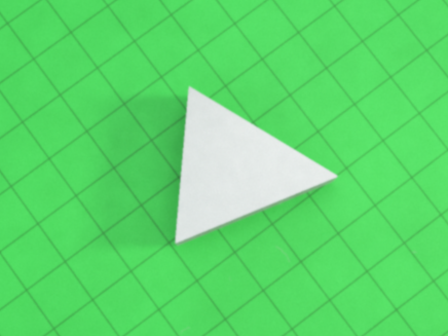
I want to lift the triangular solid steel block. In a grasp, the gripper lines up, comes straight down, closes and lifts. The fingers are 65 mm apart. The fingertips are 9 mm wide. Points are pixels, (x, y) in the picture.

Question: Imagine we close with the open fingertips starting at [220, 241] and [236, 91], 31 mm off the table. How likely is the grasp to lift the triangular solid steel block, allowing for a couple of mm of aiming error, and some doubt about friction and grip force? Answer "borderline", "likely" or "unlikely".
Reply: unlikely
